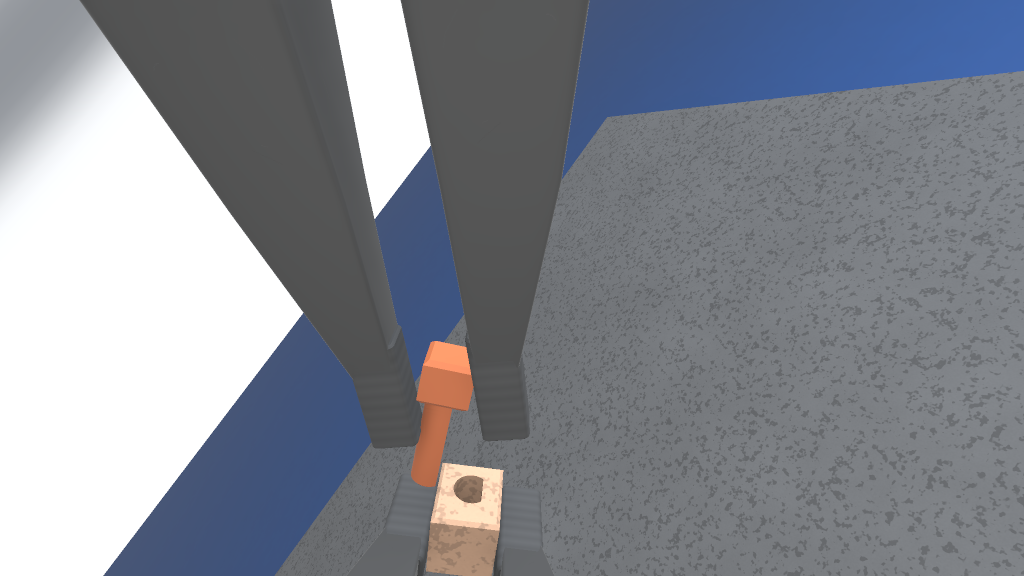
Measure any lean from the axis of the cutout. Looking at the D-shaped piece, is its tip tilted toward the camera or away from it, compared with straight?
toward
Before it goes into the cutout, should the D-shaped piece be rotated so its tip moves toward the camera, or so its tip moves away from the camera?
It should be rotated so its tip moves away from the camera.
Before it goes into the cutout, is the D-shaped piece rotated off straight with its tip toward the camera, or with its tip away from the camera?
It's rotated with its tip toward the camera.
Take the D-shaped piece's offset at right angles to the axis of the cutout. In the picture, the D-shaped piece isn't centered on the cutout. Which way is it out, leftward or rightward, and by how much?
Leftward, 10.3 mm
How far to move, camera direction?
1.3 mm toward the camera.
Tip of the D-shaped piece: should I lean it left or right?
Right.
